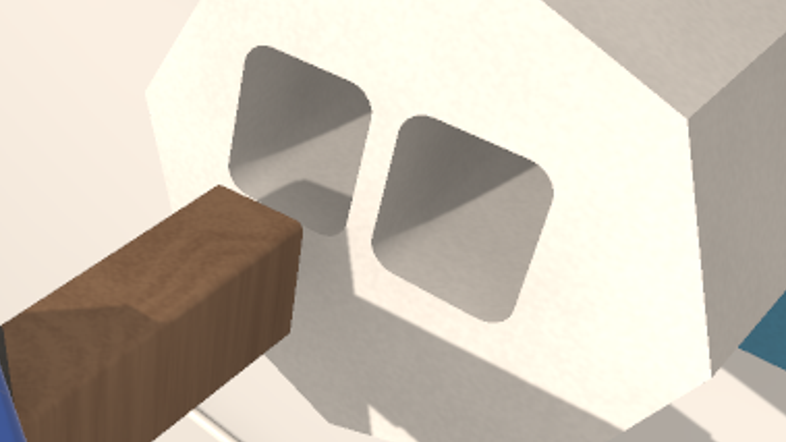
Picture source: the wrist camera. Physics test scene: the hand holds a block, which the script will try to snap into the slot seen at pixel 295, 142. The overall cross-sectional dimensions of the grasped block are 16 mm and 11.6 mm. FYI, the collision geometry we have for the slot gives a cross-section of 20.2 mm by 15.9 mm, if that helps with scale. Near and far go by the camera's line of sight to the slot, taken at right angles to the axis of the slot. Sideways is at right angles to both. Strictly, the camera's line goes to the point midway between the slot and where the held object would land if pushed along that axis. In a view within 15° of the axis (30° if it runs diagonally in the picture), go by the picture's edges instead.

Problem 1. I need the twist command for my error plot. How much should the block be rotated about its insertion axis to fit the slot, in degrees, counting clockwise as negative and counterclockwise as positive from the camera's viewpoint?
-3.9°

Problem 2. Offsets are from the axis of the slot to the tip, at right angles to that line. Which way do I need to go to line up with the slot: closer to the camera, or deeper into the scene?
Closer to the camera.

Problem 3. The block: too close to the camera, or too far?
Too far

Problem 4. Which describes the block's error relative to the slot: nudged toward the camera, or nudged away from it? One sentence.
It's nudged away from the camera.

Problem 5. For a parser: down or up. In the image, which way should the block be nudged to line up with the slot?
up

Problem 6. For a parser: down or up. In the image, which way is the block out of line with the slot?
down
